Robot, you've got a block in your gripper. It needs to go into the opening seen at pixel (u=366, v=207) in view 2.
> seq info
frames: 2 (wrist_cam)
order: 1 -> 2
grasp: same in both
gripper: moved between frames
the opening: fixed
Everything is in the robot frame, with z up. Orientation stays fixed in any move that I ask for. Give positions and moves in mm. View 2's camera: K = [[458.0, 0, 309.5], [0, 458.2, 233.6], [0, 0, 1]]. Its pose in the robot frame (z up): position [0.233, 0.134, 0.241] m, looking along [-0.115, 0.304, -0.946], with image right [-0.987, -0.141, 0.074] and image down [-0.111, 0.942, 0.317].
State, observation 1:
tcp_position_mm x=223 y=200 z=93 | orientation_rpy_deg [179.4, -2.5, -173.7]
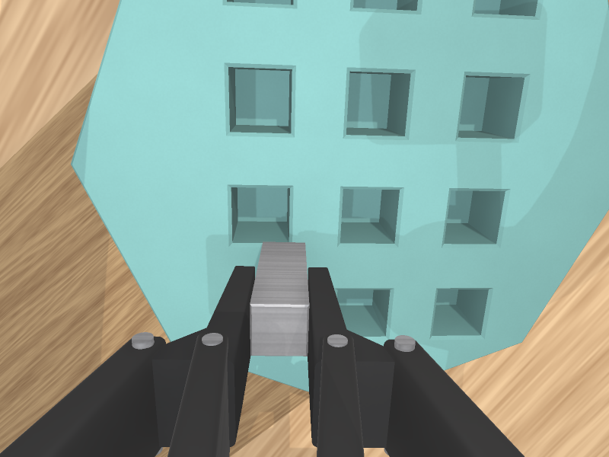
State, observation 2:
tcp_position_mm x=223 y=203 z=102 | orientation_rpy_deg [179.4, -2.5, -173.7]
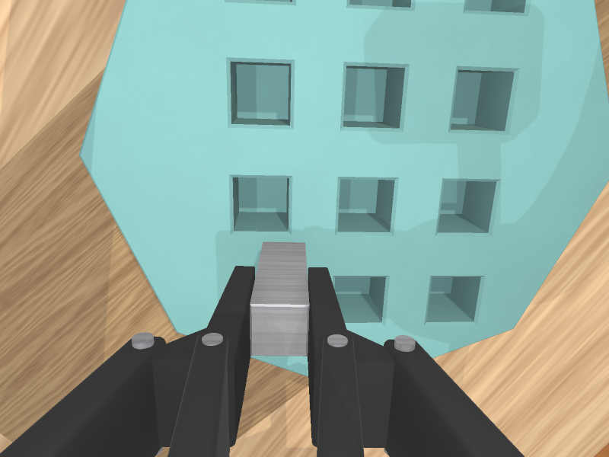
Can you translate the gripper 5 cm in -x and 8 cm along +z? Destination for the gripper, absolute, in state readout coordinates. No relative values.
x=173 y=203 z=182
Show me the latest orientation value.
[179.4, -2.5, -173.7]
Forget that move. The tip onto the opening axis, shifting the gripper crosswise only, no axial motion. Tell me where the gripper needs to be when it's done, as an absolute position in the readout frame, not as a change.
x=190 y=178 z=102
